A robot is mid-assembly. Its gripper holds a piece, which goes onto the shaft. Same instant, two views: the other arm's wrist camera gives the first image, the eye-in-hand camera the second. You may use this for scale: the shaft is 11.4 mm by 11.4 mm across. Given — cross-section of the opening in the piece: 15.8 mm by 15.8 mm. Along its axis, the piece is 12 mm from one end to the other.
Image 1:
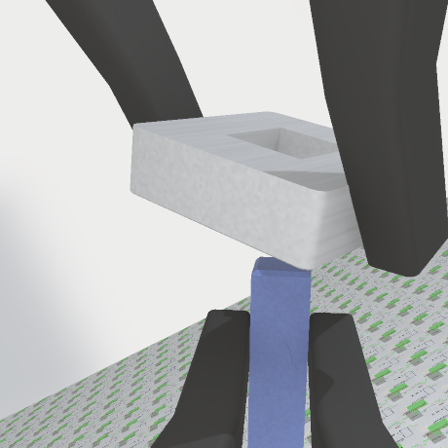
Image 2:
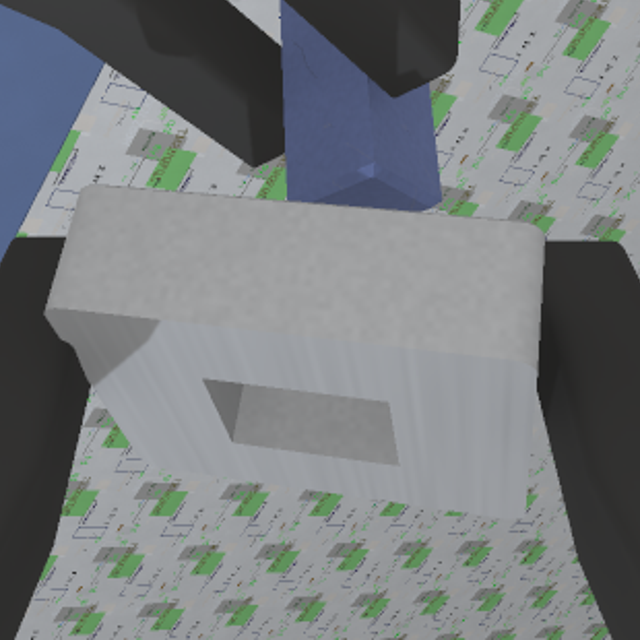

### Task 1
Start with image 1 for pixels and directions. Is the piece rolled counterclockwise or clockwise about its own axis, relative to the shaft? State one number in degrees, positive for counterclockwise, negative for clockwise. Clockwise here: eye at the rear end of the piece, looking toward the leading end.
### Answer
-34
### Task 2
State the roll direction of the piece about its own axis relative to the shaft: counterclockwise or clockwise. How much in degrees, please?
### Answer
Clockwise, 34°
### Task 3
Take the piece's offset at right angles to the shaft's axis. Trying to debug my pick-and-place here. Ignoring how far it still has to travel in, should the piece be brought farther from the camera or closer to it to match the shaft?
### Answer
Farther
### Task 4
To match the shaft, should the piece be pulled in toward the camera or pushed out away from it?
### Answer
Pushed out
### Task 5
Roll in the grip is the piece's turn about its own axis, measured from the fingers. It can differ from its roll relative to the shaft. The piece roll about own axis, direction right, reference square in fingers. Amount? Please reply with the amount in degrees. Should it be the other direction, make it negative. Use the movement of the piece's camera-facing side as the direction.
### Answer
6
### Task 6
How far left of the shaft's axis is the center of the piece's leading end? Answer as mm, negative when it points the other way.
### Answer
0.8
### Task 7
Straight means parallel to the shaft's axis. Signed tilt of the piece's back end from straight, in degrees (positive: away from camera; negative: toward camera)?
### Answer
-9°
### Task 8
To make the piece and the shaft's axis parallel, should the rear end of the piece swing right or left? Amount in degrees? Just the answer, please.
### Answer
Left, 7°
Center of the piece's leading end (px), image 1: [279, 205]
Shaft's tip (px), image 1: [282, 263]
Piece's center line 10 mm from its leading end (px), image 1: [288, 150]
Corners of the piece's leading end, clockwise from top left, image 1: [125, 190], [263, 163], [423, 218], [307, 273]
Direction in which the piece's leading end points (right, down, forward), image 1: [-0.13, 0.91, 0.39]
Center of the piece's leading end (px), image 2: [323, 303]
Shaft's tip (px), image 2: [365, 207]
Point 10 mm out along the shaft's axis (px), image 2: [372, 298]
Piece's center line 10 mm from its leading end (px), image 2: [307, 406]
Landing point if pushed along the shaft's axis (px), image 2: [317, 178]
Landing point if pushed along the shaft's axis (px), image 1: [277, 275]
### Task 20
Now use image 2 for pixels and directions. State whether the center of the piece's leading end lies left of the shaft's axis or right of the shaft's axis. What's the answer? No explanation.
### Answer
Left
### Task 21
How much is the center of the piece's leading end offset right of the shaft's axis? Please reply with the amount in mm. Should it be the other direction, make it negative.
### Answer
-4.6
